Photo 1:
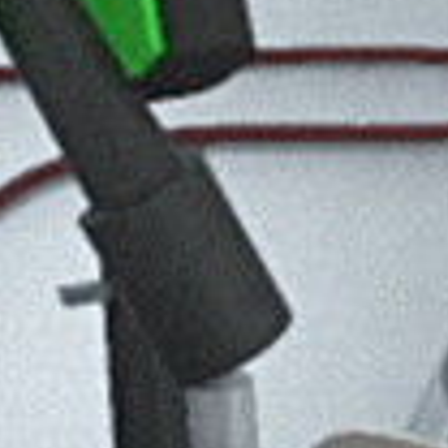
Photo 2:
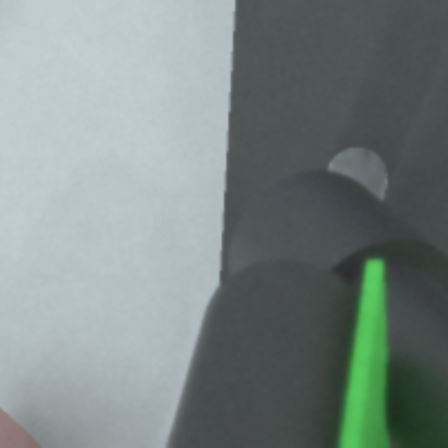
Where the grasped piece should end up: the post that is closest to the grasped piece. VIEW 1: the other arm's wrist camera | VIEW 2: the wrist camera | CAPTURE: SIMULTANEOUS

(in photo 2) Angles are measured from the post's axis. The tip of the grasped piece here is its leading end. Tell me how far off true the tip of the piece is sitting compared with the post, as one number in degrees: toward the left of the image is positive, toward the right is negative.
23°
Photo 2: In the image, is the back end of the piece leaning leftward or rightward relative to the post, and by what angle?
Rightward, 23°
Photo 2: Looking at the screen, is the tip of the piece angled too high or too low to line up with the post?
Too high
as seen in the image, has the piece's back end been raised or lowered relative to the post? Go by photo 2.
it's been lowered.
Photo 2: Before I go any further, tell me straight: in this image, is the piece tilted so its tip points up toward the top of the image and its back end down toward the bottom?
Yes
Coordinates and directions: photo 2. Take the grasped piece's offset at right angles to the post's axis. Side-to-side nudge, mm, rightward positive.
1.5 mm
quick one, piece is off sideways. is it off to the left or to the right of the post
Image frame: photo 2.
to the left
